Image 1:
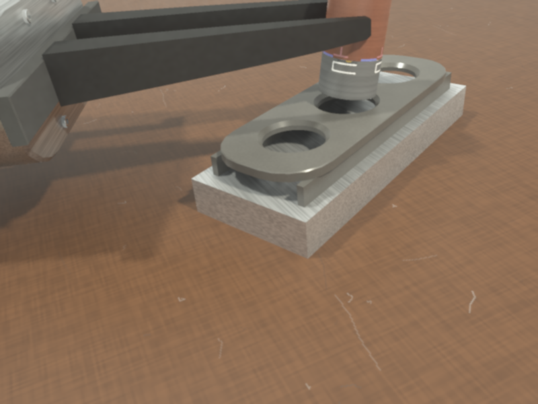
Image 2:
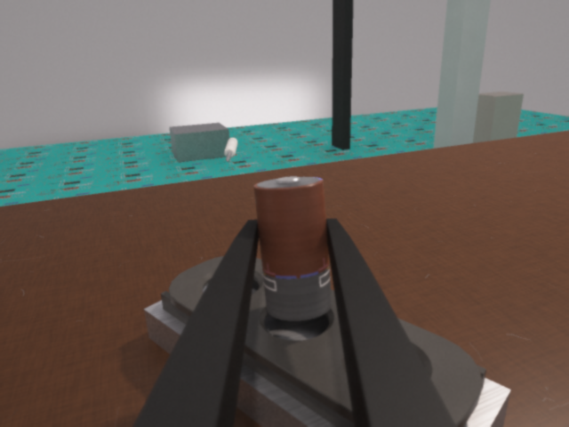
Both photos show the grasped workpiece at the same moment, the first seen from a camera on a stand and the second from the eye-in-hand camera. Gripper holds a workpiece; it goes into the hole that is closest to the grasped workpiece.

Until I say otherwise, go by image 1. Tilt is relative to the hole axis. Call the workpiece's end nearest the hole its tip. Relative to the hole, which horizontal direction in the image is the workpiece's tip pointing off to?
Left
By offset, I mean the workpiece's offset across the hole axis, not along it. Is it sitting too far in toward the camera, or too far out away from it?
Too far in toward the camera
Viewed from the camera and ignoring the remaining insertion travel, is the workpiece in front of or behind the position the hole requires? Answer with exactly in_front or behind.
in_front
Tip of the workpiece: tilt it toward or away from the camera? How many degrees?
Away, 5°
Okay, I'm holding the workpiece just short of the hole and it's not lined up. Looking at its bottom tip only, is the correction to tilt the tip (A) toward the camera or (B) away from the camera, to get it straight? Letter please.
B
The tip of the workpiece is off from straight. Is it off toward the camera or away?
toward
